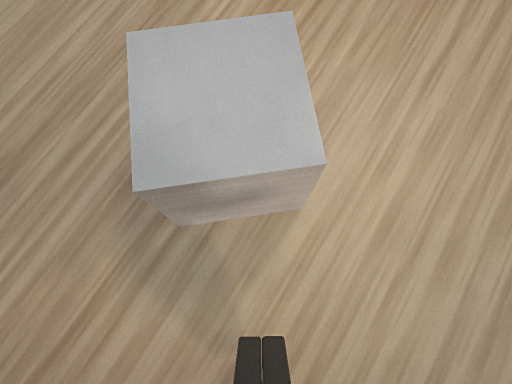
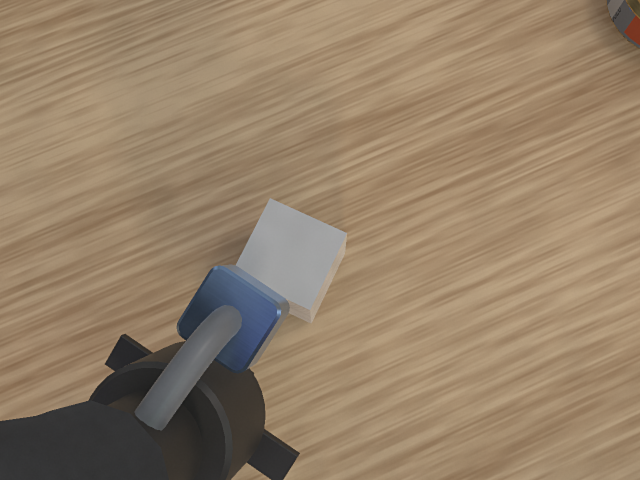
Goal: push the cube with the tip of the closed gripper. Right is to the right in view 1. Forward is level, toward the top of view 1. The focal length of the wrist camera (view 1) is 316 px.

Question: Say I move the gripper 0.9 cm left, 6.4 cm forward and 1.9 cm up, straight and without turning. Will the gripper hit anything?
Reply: Yes.

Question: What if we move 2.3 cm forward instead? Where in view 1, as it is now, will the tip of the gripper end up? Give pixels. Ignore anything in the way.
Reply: (261, 295)
